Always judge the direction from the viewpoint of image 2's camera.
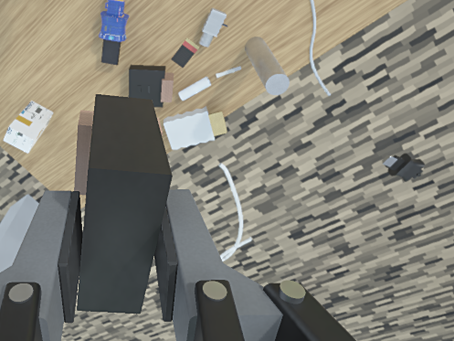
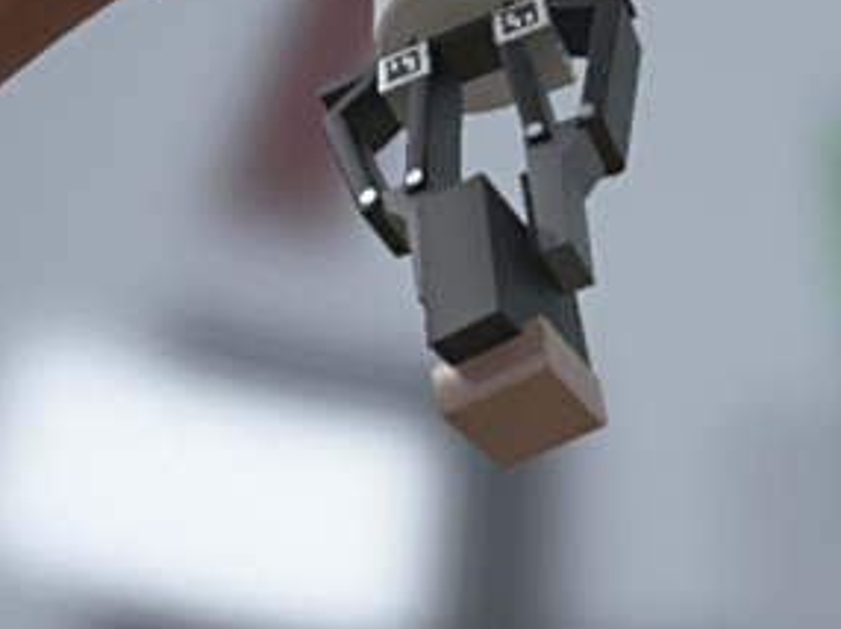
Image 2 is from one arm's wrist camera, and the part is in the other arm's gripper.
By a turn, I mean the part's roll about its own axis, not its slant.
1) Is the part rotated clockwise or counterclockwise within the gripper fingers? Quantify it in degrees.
counterclockwise, 6.8°
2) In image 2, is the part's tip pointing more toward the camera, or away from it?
toward
